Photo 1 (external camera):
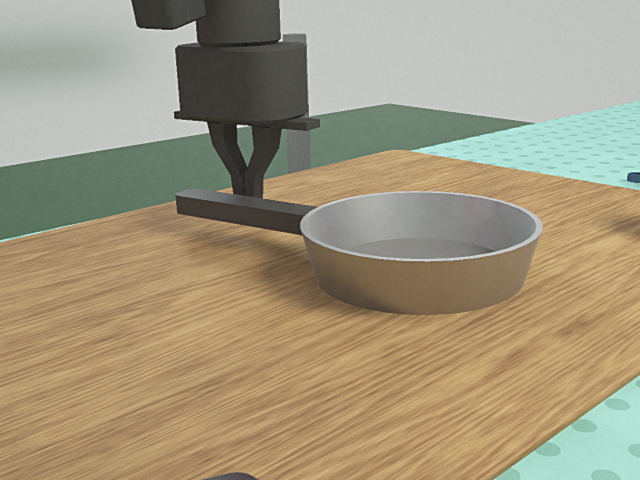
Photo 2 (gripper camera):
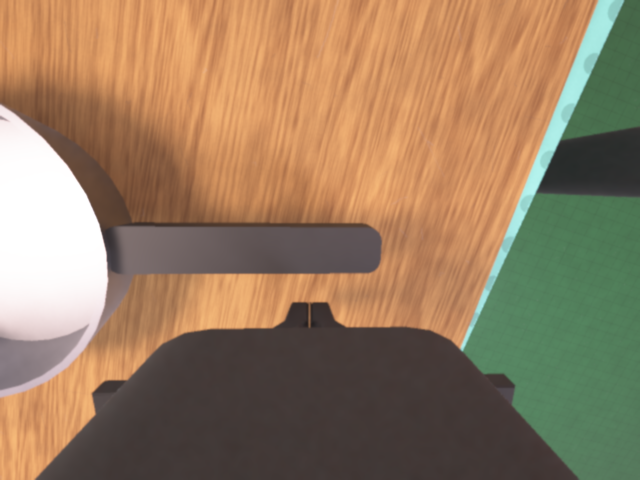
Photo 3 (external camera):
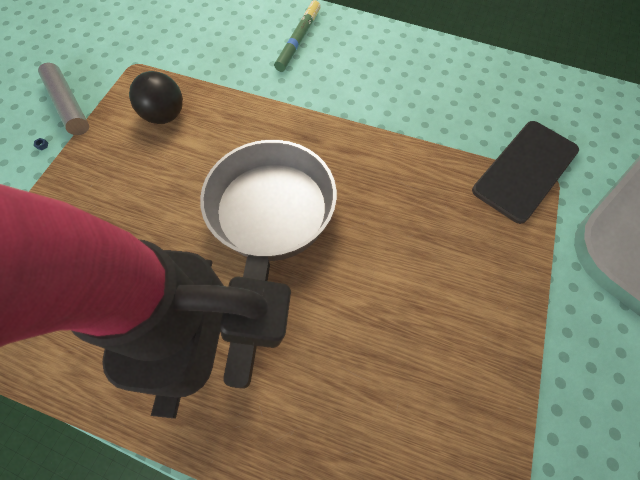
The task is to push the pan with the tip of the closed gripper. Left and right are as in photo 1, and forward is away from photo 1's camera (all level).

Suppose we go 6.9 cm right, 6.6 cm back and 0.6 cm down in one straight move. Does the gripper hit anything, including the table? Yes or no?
Yes
